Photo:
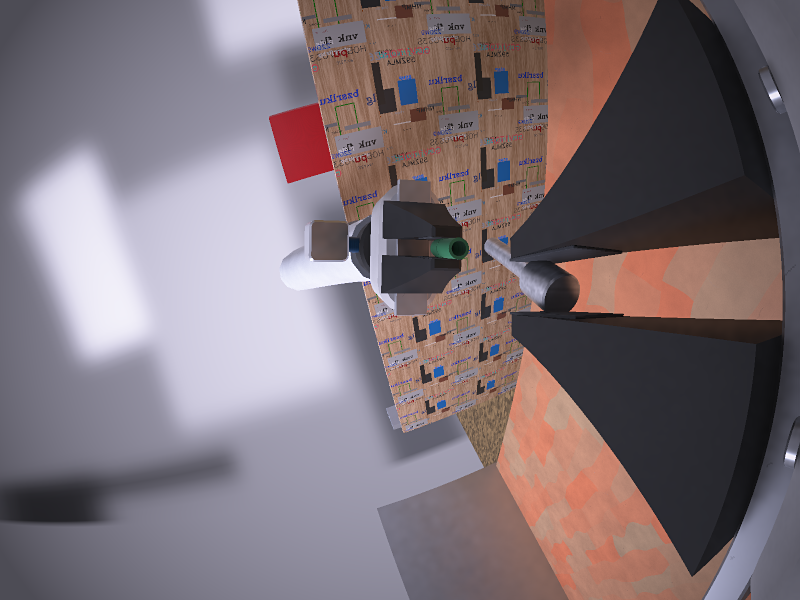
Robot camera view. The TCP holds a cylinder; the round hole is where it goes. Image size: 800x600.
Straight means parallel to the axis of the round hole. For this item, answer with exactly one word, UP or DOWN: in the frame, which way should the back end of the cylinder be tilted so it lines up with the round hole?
UP
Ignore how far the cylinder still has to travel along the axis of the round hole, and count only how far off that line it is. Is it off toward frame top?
Yes
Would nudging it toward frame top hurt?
Yes
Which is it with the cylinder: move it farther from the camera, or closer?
Move it closer to the camera, 2.1 mm.
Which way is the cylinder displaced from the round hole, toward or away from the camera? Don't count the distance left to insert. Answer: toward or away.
away
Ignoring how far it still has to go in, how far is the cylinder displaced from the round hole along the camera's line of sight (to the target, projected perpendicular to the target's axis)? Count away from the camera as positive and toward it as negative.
+2.1 mm
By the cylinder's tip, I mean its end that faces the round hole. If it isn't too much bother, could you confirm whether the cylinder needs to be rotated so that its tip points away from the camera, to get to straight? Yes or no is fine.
No
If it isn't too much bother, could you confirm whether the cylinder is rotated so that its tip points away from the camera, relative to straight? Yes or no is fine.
Yes
